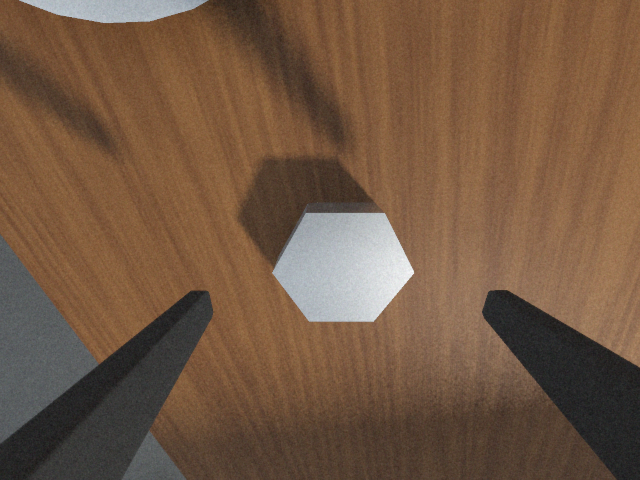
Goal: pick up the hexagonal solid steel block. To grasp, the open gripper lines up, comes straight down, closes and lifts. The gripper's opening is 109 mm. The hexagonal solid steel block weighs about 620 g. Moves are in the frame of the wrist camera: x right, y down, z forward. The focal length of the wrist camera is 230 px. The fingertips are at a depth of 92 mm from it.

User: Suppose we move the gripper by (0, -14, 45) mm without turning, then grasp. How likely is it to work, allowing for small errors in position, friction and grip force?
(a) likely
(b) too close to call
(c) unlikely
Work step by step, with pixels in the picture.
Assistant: Open fingertips: (246, 259) and (430, 258)
Their height above the table: 6 mm
Way in: clear.
The fingers overlap it by 16 mm from their tips.
Width at the pads: 74 mm
Once gripped, the pads press on it head-on.
Weight: about 620 g
Center of mass: (341, 263), 0 mm horizontally from the middle of where it's gripped
The pads can hold that.
Answer: a

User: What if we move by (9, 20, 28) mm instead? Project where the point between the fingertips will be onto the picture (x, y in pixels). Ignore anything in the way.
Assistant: (357, 326)

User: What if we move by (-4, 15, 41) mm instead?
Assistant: (332, 308)

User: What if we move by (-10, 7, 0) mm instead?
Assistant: (323, 320)

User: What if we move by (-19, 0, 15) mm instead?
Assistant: (301, 293)
